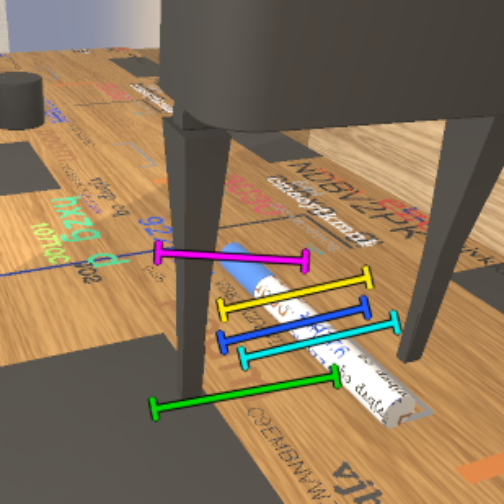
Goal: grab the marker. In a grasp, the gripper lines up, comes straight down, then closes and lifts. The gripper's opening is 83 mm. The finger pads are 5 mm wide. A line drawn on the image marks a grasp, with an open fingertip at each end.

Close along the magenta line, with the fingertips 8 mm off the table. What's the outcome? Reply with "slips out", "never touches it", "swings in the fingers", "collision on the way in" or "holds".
slips out
